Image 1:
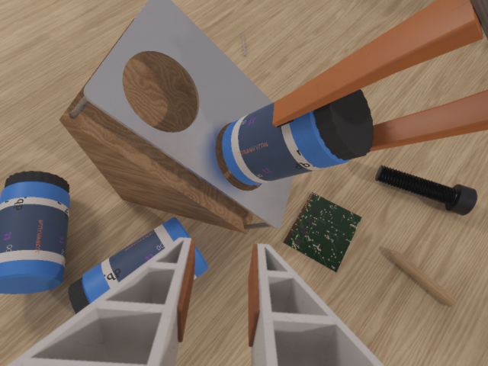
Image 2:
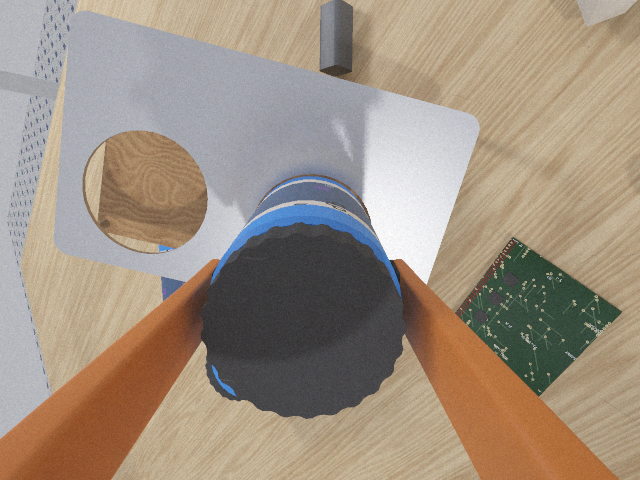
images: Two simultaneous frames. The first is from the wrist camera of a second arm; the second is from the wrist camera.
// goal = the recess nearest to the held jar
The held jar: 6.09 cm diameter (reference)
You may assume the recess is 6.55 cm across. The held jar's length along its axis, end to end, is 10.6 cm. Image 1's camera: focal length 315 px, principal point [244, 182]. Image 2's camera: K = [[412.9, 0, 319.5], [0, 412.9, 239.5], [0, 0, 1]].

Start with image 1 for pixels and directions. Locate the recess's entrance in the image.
[243, 156]

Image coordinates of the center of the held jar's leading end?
[246, 152]

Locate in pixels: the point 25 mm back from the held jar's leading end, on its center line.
[266, 145]

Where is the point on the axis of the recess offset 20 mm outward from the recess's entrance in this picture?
[259, 150]

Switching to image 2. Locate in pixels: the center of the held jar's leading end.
[311, 233]

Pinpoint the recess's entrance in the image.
[311, 235]

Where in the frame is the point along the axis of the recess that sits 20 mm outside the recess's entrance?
[310, 245]

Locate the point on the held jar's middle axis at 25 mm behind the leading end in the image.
[309, 247]

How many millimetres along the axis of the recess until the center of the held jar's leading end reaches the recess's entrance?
4.1 mm

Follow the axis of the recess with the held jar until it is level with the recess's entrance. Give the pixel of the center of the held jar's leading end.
[311, 231]

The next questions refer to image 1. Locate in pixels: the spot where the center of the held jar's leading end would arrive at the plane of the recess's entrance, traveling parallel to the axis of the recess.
[243, 153]

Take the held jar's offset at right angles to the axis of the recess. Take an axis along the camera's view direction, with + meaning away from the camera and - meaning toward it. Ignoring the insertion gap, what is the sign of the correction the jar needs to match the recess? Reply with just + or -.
-

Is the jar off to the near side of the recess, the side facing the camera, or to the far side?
far

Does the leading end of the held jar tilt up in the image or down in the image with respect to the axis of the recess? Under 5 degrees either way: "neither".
neither

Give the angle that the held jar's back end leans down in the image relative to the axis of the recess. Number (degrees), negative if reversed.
0
